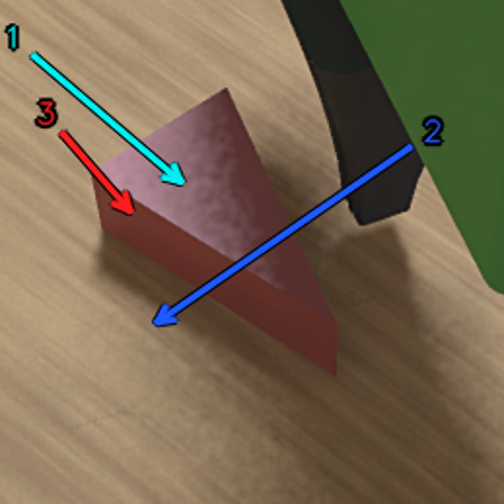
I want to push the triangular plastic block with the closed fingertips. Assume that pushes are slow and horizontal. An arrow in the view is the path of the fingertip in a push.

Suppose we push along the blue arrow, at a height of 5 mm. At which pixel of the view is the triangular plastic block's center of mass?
[219, 220]

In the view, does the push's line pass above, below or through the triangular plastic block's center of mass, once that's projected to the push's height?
Below it

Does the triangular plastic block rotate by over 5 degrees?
Yes.
